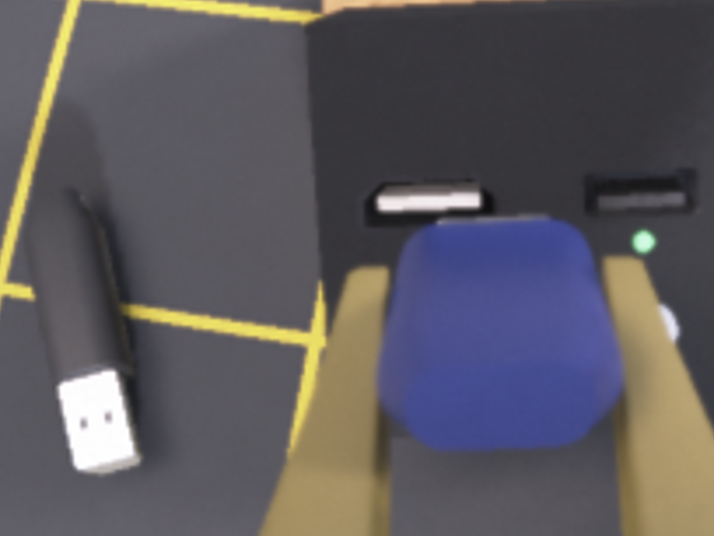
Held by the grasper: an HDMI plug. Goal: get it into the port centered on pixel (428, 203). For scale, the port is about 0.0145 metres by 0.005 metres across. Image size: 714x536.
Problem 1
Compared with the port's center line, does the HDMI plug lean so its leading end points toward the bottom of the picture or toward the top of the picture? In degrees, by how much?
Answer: 1.4° up

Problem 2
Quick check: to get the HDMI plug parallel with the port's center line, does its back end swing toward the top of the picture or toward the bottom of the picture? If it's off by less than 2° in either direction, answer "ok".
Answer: ok

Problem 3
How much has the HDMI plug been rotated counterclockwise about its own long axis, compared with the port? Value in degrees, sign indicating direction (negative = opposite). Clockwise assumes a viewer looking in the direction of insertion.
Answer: -0.5

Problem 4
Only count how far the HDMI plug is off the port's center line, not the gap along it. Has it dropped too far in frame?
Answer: No

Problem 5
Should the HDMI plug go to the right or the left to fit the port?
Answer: It should go to the left.

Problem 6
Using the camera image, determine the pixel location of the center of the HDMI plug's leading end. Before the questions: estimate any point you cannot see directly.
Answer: (494, 240)

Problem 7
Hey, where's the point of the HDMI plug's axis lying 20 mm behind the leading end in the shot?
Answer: (496, 295)

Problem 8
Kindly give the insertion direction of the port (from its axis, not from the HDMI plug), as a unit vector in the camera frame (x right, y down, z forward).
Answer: [0.05, -0.09, 1.00]

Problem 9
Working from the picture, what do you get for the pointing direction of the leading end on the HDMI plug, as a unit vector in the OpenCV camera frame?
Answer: [0.01, -0.11, 0.99]

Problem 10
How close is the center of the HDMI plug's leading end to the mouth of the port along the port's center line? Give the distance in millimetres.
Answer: Can't tell exactly from nearly end-on: roughly 15 to 32 mm. A look from the side would help.

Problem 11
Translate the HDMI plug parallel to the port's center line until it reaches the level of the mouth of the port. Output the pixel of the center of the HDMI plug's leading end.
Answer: (500, 197)
